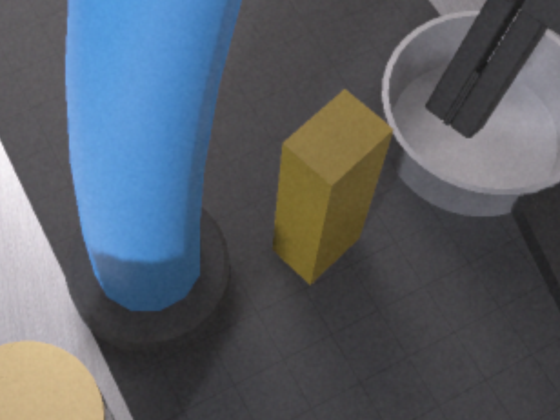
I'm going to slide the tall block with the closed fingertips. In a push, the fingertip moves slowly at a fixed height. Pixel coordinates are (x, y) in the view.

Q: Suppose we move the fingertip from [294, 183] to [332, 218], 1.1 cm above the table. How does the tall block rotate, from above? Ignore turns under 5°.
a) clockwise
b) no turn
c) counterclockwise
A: a
